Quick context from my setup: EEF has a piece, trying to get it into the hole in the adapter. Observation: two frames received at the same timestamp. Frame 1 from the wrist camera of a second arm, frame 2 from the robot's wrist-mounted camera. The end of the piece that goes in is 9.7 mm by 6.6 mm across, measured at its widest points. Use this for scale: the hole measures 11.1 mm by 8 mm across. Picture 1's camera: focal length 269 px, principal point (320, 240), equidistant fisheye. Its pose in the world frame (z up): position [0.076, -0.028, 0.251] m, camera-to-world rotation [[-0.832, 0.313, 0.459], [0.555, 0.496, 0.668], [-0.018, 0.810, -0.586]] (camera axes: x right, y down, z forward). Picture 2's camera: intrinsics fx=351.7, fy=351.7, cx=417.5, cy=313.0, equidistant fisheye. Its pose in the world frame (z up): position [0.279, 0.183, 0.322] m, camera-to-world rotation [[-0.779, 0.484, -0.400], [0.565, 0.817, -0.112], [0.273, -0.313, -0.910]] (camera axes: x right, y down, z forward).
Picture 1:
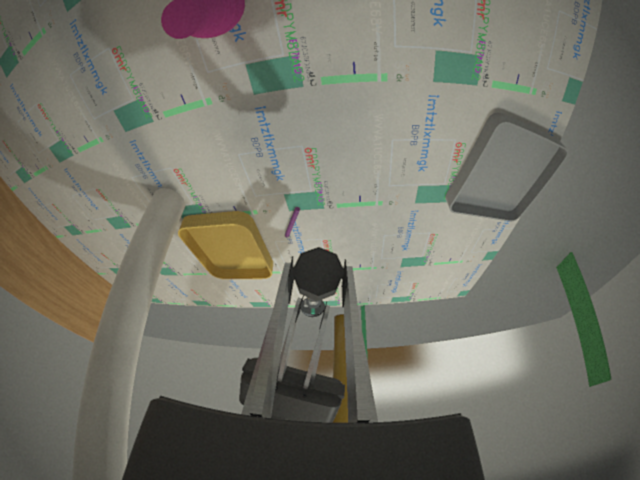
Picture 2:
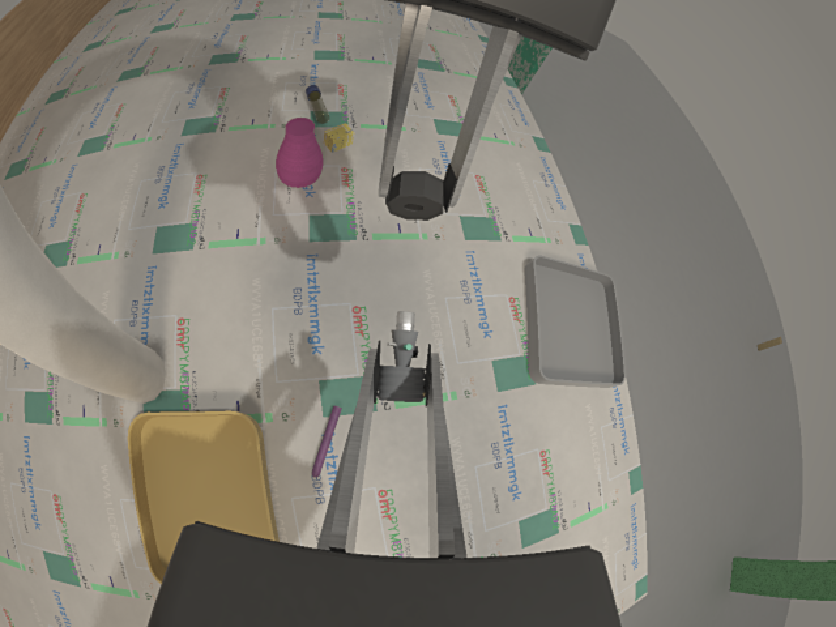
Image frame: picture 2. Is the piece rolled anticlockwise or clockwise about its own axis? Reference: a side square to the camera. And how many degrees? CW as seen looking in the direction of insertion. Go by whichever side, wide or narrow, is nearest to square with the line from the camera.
Can't tell exactly from this view: probably between 25° clockwise and 8° anticlockwise. I'd look again from closer, or from another side.
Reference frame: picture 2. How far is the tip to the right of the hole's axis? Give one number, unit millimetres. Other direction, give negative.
0
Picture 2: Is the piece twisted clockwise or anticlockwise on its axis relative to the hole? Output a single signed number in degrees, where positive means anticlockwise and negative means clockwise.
0
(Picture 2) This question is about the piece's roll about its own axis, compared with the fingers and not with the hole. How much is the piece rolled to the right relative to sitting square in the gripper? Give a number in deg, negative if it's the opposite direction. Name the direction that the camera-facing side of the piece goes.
14
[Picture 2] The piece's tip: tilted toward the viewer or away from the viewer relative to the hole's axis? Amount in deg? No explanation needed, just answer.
0°
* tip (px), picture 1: (313, 299)
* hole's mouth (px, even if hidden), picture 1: (316, 279)
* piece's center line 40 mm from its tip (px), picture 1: (312, 307)
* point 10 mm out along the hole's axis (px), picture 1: (315, 283)
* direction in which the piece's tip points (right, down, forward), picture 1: [0.05, -0.43, -0.90]
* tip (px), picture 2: (406, 312)
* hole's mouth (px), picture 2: (414, 207)
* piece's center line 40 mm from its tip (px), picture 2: (401, 388)
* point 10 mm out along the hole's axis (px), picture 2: (412, 223)
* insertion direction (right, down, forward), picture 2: [0.06, -0.98, 0.17]
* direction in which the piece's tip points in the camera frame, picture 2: [0.06, -0.98, 0.16]
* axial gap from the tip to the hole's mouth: 61 mm
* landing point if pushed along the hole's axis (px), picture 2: (413, 207)
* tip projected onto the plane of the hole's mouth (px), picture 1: (316, 279)
